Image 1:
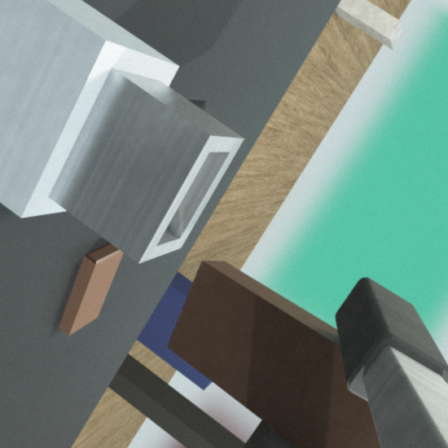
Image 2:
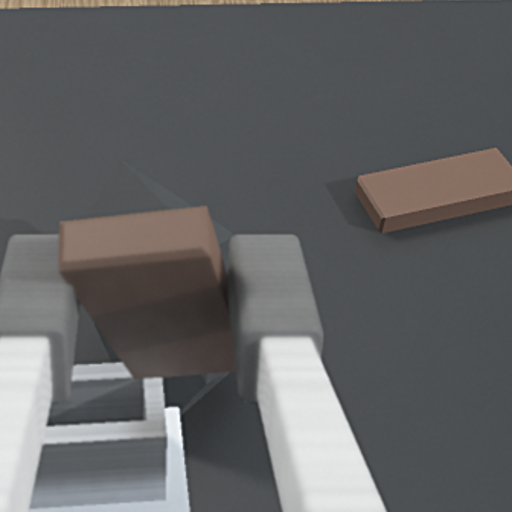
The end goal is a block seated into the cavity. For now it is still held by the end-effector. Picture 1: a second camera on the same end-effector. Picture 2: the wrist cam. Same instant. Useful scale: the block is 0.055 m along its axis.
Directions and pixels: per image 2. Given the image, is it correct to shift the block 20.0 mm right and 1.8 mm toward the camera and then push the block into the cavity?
No. That move goes the wrong way. Tilt the block's back end 11° right and 18° away from the camera, pivoting on its tip. Twist it 4° counterclockwise, as seen from its back end. Shift the block 20.0 mm left and 1.8 mm toward the camera. Then push it straight in.
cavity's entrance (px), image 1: (193, 198)
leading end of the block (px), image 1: (193, 301)
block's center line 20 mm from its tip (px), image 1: (260, 347)
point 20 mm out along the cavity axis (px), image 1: (269, 251)
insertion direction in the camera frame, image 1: [-0.82, -0.56, 0.11]
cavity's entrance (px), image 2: (84, 401)
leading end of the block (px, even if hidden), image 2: (189, 357)
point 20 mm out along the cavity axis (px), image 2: (79, 338)
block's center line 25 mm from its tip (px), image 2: (167, 311)
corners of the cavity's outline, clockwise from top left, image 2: (23, 383), (143, 376), (146, 420), (22, 428)
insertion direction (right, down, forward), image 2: [0.00, 0.71, 0.71]
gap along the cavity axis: 11.5 mm
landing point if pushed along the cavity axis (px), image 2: (188, 392)
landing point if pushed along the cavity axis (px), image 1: (153, 271)
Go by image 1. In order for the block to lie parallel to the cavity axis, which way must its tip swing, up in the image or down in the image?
up
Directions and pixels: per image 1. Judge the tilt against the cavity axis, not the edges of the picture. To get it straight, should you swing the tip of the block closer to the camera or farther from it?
closer
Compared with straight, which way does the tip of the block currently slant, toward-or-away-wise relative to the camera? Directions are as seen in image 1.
Away from the camera
